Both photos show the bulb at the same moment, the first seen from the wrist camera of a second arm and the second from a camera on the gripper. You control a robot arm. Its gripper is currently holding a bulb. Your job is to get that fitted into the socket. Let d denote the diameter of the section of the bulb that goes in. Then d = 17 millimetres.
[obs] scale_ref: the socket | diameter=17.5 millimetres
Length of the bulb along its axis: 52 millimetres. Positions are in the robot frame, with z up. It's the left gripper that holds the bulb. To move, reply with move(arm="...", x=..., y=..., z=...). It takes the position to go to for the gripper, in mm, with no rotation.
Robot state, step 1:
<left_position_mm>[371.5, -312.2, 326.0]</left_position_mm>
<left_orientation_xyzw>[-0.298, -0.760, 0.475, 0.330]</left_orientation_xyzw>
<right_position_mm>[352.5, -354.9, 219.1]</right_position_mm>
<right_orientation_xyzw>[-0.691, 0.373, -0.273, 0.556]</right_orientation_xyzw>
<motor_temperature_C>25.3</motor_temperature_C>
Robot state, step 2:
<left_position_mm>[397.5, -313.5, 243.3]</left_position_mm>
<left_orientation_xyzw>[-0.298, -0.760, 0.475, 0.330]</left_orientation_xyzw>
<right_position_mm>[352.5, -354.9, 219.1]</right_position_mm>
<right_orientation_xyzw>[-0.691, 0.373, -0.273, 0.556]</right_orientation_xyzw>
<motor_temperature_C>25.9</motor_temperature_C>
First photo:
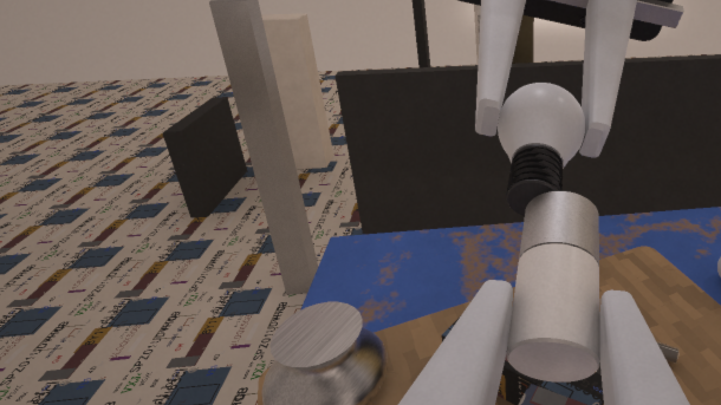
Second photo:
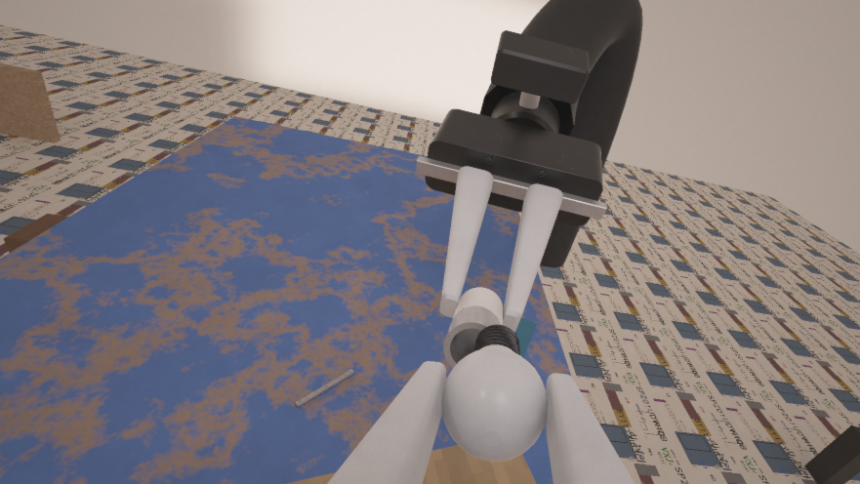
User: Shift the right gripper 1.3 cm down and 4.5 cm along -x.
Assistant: move(arm="right", x=307.5, y=-354.9, z=206.1)

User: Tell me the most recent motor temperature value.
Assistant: 25.9 C

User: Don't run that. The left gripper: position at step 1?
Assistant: [371.5, -312.2, 326.0]
